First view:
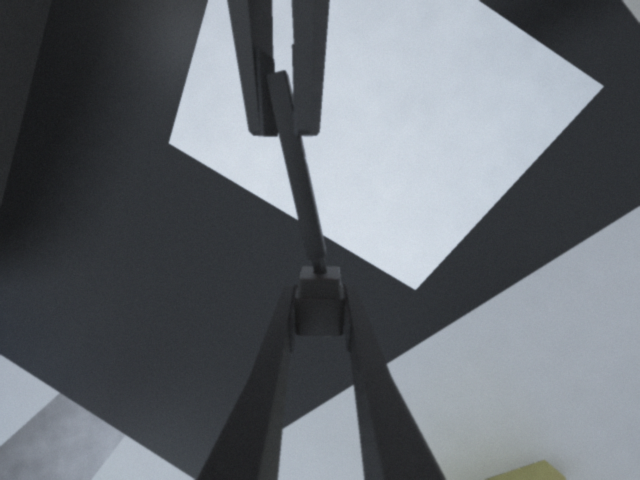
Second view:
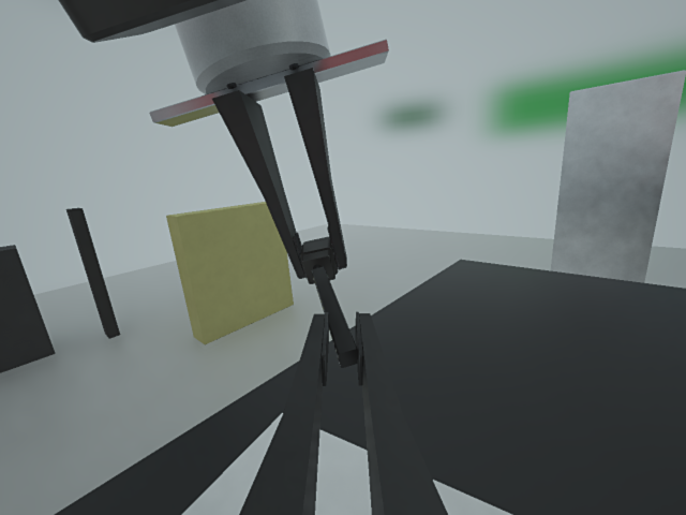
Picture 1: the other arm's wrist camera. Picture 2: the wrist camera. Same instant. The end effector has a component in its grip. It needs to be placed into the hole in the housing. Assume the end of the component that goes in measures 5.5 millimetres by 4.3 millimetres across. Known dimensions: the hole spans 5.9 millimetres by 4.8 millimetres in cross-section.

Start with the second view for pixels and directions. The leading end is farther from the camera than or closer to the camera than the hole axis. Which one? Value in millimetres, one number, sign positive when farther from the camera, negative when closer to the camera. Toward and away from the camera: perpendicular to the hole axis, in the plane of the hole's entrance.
-1.9
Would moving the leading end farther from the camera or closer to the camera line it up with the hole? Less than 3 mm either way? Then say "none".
none
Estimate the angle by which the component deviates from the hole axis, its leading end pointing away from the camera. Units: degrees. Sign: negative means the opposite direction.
4.3
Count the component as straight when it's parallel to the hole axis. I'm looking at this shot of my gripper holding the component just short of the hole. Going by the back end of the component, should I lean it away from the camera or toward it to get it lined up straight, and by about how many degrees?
Away from the camera, 4.3°
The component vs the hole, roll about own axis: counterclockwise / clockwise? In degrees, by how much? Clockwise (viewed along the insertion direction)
Can't tell exactly from this view: probably between 15.0 deg clockwise and 17.0 deg counterclockwise. I'd look again from closer, or from another side.
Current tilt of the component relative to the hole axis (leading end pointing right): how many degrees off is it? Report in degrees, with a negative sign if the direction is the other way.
-11.2
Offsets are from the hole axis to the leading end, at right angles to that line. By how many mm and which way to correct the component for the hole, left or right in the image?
1.1 mm right
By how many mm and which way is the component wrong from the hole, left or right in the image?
1.1 mm left
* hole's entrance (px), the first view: (319, 272)
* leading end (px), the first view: (320, 272)
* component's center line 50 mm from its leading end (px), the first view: (293, 149)
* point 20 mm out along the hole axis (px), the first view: (319, 225)
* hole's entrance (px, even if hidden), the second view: (318, 270)
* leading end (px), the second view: (317, 268)
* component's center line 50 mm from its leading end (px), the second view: (334, 317)
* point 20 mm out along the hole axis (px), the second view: (317, 289)
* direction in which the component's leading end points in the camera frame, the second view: [-0.23, -0.41, 0.88]
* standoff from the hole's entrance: 0.7 mm
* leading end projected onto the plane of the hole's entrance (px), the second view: (317, 267)
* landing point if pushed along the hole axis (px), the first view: (320, 273)
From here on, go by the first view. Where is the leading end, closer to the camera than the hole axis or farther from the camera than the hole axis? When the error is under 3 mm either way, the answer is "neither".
neither
